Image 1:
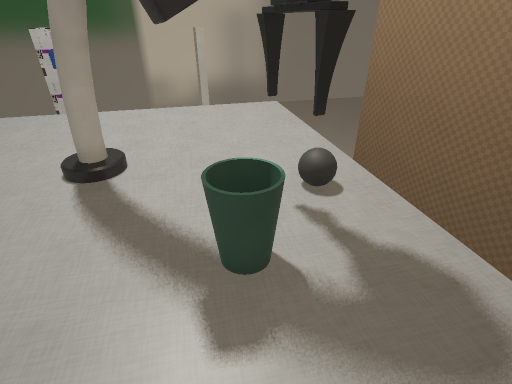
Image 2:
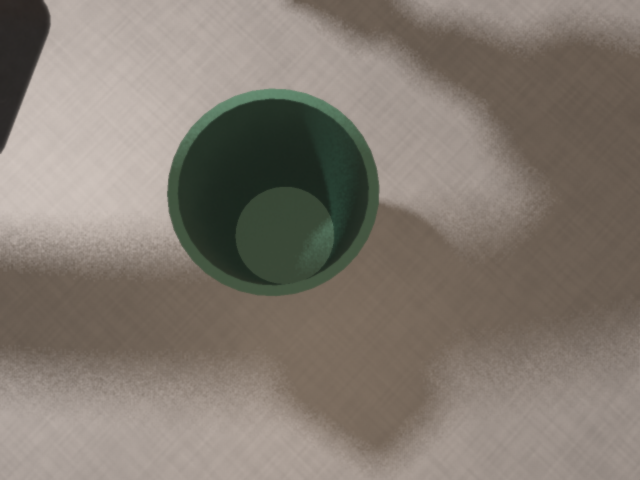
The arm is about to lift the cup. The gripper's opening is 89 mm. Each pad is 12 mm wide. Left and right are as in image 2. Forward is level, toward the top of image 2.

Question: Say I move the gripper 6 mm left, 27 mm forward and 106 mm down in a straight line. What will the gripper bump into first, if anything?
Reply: Nothing
